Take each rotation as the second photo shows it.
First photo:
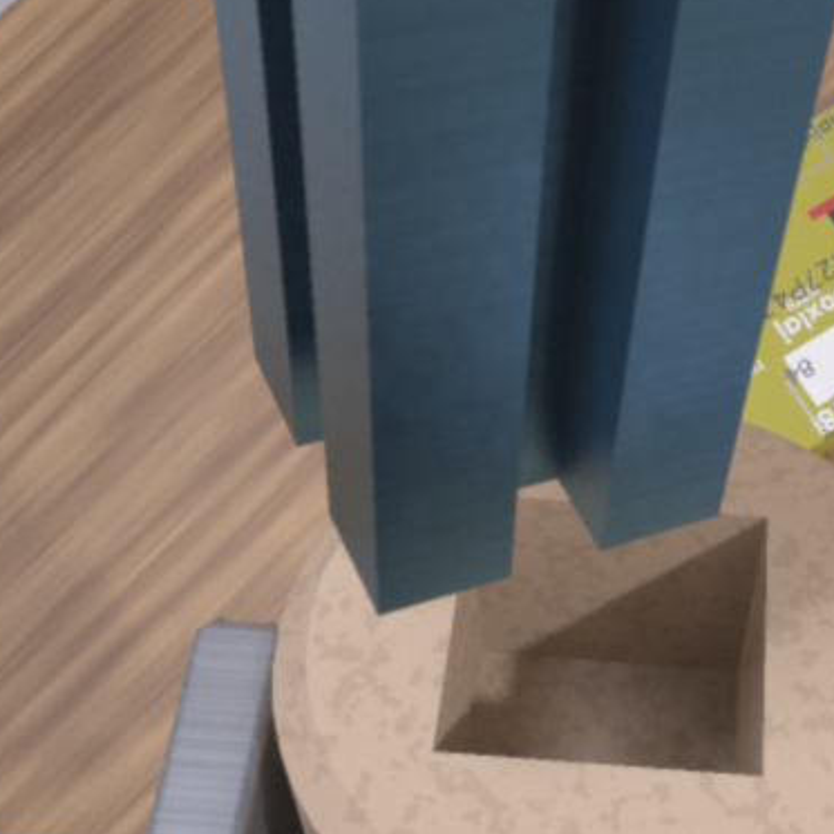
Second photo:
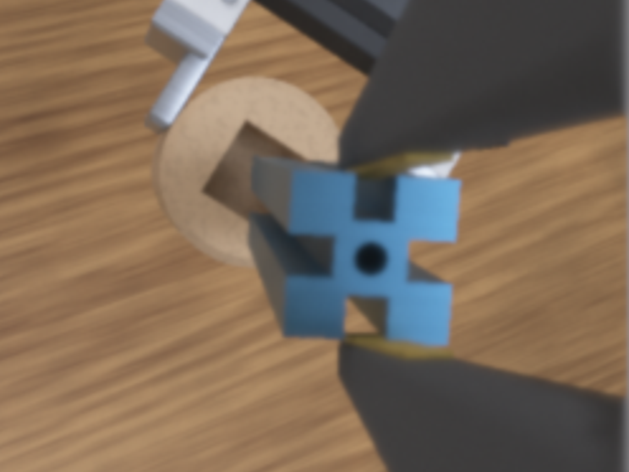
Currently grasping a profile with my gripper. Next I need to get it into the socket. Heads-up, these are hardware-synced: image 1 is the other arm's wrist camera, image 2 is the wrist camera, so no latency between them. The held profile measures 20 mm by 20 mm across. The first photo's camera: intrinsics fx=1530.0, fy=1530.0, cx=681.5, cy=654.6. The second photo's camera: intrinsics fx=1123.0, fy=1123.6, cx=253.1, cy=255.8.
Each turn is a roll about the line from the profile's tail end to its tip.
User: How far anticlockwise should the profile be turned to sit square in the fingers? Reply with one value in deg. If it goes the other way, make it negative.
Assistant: +3
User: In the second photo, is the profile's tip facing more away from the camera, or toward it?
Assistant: Away
